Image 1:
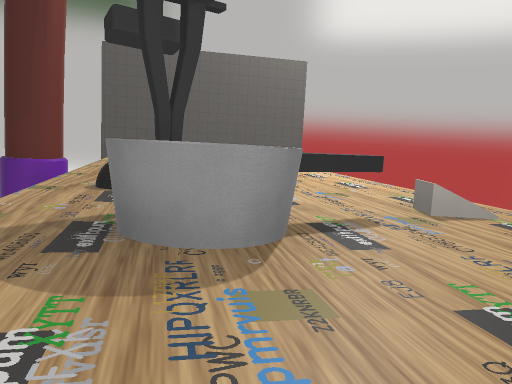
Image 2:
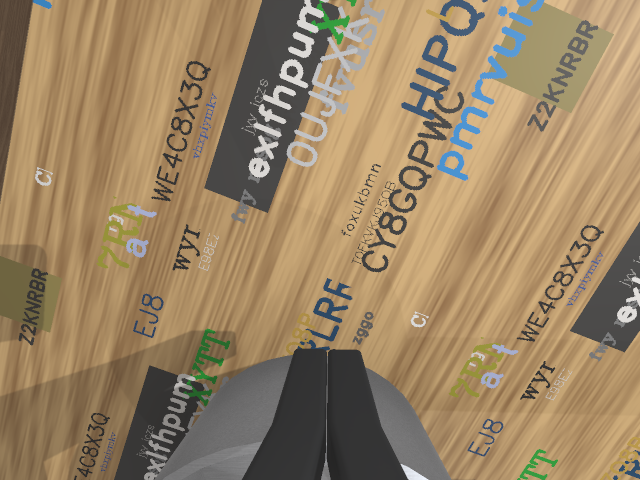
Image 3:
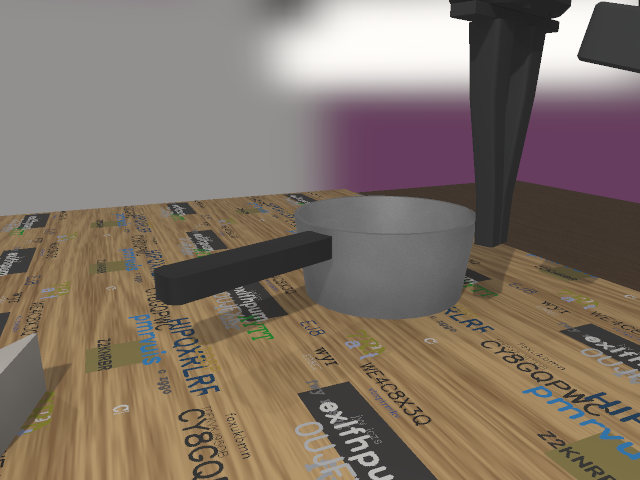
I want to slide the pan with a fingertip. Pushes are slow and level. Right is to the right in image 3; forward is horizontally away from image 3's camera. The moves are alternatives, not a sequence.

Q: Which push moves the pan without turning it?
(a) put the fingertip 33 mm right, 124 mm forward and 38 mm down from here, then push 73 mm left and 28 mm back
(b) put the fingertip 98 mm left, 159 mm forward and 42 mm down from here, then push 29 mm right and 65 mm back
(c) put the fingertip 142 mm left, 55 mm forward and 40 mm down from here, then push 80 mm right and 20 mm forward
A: (b)
